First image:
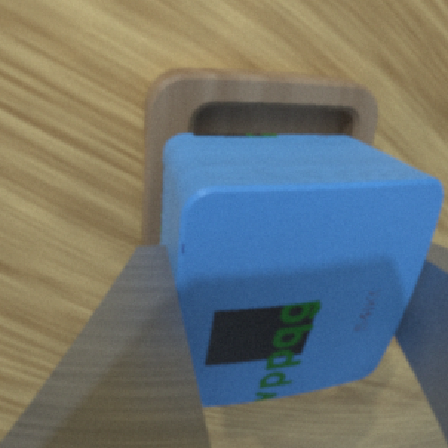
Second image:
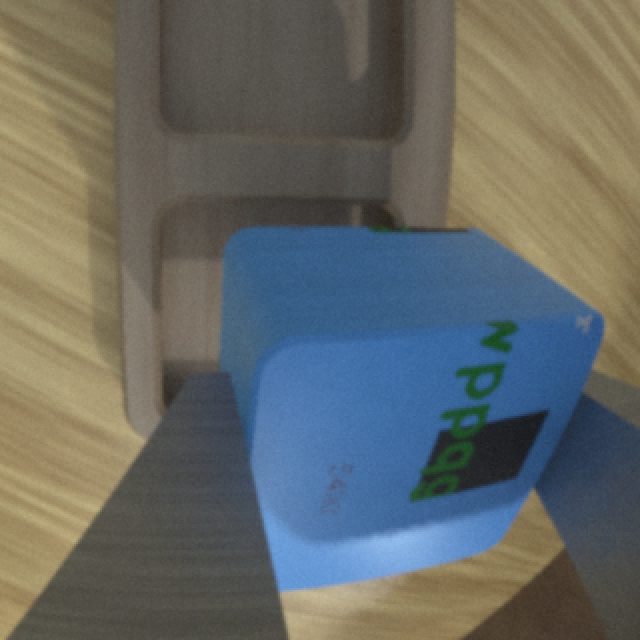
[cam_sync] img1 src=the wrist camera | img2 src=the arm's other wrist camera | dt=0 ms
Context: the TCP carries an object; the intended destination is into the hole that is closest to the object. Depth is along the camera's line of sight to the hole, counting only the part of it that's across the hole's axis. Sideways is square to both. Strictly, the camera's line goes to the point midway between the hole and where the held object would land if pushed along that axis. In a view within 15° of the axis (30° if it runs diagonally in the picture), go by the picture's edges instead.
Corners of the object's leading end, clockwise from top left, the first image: (166,135), (354,137), (319,296), (159,309)
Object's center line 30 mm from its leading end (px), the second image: (403,449)
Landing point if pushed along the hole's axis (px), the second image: (325,315)
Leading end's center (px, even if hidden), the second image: (351,353)
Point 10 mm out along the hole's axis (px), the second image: (287,339)
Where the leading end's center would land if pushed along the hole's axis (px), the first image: (239,196)
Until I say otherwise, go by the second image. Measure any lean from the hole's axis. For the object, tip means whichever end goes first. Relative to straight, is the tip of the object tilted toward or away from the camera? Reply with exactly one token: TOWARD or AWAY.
TOWARD
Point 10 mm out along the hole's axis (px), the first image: (283,206)
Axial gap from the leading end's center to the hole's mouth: 21 mm
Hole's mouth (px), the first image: (272,192)
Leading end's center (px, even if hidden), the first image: (258,230)
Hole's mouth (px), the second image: (279,321)
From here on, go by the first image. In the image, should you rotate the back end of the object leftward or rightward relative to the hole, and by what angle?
Leftward, 3°
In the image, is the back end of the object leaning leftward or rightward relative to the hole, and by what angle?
Rightward, 3°
